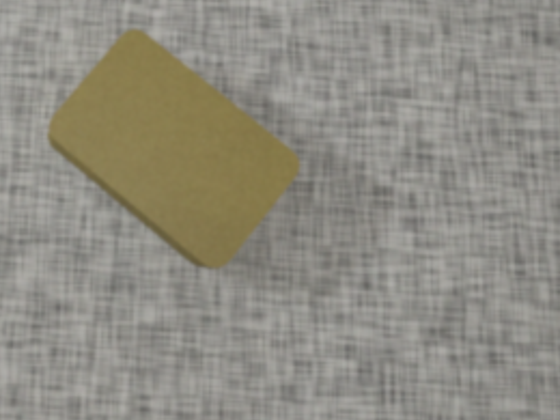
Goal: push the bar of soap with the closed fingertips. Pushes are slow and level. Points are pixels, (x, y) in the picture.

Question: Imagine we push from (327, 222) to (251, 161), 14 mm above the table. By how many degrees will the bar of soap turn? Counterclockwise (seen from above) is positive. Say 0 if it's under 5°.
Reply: 12
